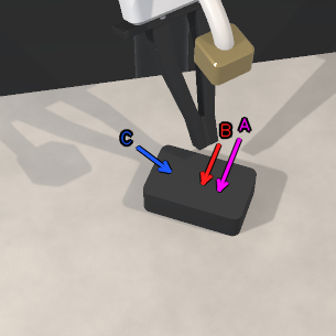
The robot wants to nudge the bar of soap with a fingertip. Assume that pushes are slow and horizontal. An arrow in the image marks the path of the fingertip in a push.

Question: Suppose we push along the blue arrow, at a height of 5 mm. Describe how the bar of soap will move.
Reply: It slides along with almost no turn.
